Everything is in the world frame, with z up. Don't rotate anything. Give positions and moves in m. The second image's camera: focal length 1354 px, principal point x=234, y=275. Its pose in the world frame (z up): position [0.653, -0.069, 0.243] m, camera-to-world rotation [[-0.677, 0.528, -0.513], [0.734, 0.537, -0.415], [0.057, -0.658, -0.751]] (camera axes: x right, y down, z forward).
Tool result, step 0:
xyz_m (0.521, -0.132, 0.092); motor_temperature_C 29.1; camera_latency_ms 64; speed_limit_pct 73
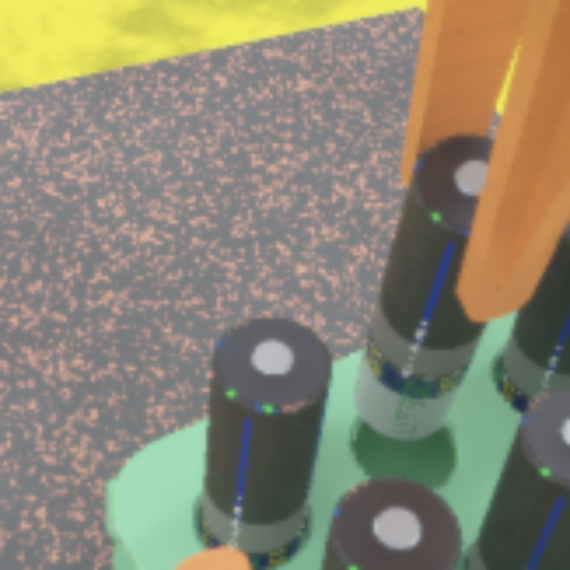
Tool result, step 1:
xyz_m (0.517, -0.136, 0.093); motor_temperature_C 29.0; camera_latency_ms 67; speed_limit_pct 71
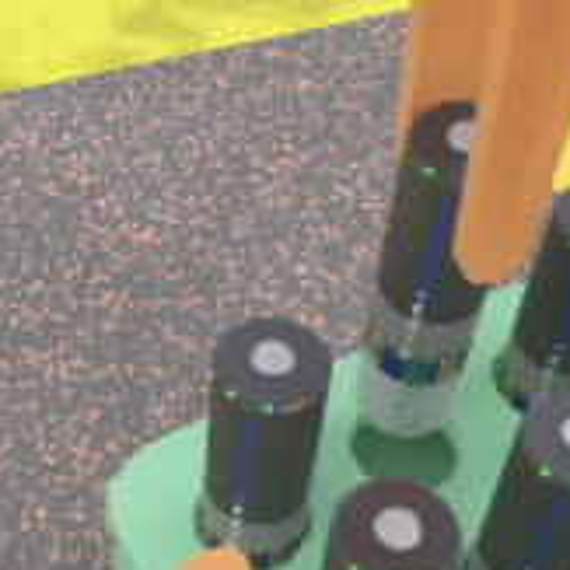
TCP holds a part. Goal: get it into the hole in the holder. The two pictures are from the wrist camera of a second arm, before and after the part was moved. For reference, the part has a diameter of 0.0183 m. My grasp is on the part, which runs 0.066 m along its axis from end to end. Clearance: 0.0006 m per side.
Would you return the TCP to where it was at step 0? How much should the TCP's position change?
(0.004, 0.004, -0.001)
